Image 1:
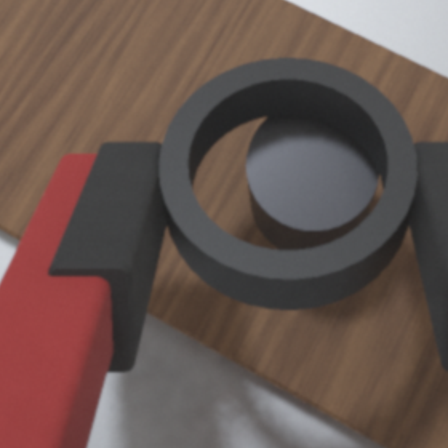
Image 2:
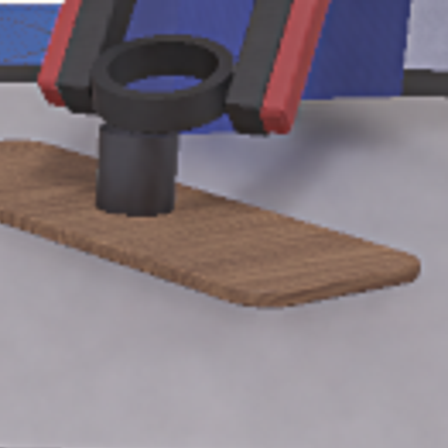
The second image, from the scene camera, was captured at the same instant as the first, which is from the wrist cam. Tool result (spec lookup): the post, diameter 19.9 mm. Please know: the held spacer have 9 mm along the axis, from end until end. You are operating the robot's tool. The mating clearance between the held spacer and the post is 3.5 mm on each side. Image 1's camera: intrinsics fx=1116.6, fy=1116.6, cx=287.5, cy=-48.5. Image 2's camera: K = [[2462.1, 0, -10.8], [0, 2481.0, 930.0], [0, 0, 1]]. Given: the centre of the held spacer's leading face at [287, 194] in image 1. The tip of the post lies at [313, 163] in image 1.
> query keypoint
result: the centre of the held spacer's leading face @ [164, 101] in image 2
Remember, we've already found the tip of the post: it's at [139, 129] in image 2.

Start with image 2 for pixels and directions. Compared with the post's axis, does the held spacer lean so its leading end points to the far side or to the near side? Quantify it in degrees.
Far side, 15°
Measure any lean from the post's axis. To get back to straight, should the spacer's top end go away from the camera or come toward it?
Away
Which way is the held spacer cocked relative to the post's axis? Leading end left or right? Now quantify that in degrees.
Right, 6°
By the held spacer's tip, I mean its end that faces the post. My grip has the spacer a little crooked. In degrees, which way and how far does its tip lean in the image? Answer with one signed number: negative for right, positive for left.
-6°
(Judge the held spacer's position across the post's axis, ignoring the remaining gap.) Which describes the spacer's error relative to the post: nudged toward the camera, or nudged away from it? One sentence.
It's nudged away from the camera.
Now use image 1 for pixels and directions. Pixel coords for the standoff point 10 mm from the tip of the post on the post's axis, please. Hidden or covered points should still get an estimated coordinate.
[314, 142]
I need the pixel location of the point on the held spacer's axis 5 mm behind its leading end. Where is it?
[288, 175]
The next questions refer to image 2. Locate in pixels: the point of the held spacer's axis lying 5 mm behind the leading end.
[163, 81]
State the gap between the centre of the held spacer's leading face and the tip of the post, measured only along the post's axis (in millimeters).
6.0 mm
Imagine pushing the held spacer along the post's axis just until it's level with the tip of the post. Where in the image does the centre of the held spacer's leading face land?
[162, 126]
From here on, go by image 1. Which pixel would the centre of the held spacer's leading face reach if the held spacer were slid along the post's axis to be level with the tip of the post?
[287, 205]
